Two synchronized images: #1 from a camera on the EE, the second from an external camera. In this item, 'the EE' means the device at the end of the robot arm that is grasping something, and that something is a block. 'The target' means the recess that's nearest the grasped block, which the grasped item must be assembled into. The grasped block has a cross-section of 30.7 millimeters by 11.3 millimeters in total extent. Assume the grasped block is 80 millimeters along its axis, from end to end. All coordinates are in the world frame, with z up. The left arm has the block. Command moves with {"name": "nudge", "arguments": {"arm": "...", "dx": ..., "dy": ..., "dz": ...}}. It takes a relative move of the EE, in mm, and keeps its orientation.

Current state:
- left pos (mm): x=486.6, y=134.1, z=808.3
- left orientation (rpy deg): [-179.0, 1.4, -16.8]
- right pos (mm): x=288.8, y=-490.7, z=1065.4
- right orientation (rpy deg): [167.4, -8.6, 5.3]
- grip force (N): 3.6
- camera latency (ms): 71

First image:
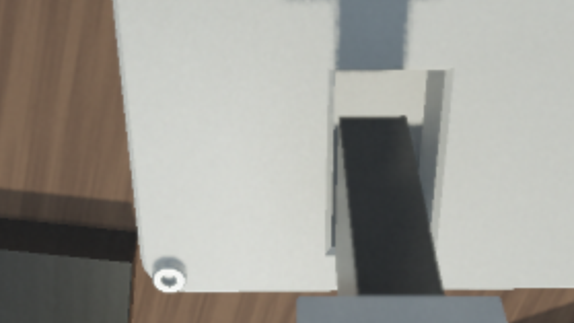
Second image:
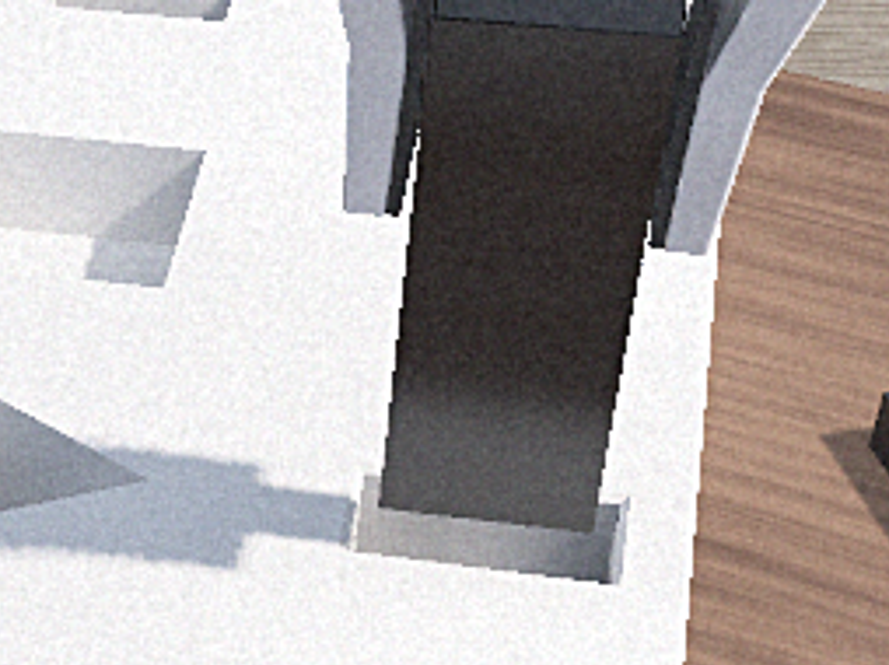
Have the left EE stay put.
{"name": "nudge", "arguments": {"arm": "left", "dx": 0.0, "dy": 0.0, "dz": 0.0}}

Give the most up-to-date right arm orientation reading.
[167.4, -8.6, 5.3]

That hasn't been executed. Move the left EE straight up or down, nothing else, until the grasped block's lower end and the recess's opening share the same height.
{"name": "nudge", "arguments": {"arm": "left", "dx": 0.0, "dy": 0.0, "dz": -7.4}}
